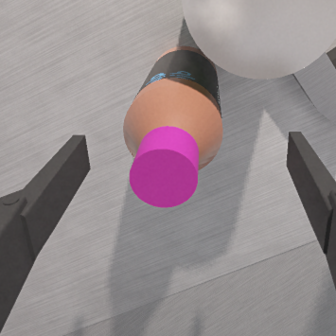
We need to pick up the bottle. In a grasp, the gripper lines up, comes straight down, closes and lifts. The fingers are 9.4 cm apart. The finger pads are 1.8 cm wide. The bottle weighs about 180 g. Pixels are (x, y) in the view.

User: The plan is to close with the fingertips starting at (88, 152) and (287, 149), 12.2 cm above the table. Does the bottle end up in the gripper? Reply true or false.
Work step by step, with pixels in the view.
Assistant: Way in: clear.
The fingers overlap it by 2.4 cm from their tips.
Width at the pads: 3.0 cm
Once gripped, the pads press on it head-on.
Weight: about 180 g
Center of mass: (179, 105), 0.0 cm horizontally from the middle of where it's gripped
The pads can hold that.
Answer: true
